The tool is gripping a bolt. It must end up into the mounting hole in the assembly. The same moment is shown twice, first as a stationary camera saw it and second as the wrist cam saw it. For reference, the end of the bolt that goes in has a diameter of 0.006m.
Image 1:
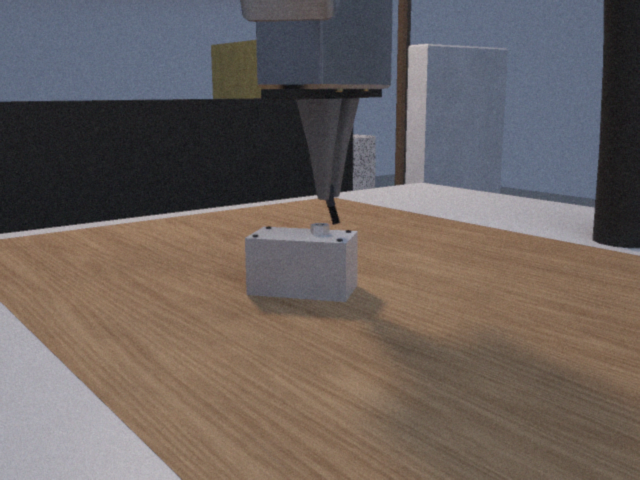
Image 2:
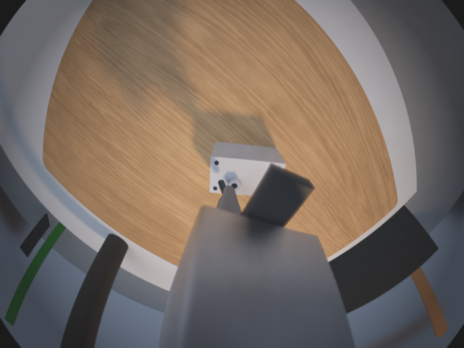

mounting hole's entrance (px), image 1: (320, 224)
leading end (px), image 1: (336, 223)
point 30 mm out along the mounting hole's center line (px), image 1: (319, 180)
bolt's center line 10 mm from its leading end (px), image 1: (332, 209)
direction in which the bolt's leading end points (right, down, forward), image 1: [0.27, 0.96, 0.12]
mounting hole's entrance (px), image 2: (234, 186)
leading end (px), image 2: (221, 182)
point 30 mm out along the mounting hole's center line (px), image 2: (234, 207)
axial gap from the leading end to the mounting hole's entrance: 2 mm
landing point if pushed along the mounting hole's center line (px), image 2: (221, 180)
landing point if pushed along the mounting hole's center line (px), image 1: (336, 226)

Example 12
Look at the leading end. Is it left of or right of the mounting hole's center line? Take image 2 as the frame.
left

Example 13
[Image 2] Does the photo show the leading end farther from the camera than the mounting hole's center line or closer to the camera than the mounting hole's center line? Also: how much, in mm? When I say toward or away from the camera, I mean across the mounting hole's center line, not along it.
5 mm closer

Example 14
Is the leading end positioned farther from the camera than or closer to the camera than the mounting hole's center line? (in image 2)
closer

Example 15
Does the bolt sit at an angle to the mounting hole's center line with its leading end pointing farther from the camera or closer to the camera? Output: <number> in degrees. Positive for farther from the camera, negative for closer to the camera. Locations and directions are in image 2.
-2

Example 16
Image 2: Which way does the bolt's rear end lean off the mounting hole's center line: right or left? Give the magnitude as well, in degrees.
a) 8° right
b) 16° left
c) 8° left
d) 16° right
d

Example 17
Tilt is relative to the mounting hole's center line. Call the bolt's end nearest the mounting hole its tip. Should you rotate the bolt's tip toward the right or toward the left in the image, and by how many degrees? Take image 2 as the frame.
Toward the right, 16°

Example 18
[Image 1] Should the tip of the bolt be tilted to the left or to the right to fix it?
The tip should be tilted to the left.

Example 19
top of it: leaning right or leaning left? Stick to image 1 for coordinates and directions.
left
